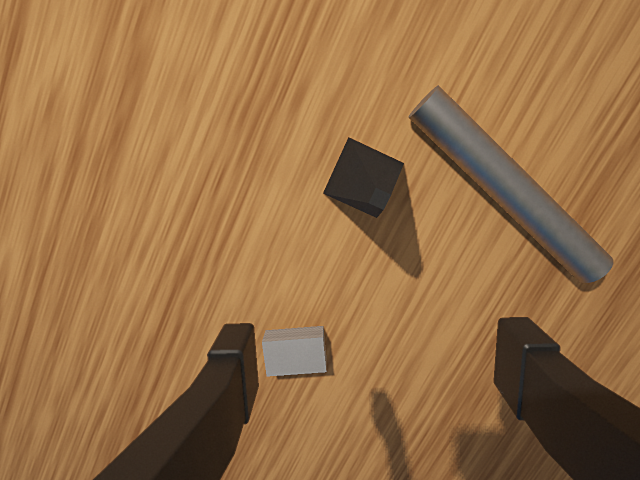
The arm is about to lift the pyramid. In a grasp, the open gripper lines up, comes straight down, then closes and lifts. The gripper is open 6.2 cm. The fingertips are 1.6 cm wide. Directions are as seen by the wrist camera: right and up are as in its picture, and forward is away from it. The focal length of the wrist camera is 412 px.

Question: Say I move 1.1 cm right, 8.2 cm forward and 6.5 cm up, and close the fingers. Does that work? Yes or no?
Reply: No

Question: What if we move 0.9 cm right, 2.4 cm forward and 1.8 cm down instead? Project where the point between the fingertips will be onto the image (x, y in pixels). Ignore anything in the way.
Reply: (391, 390)

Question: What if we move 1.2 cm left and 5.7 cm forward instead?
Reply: (326, 314)
